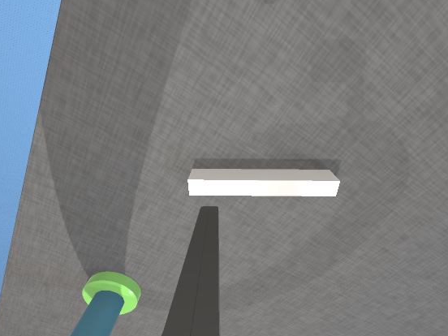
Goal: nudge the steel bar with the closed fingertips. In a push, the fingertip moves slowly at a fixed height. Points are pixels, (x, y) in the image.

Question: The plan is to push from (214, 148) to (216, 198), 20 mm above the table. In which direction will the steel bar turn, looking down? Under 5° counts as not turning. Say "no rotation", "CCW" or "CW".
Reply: CCW

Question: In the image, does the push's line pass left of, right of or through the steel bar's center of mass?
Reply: Left of it

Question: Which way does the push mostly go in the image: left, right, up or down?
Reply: down
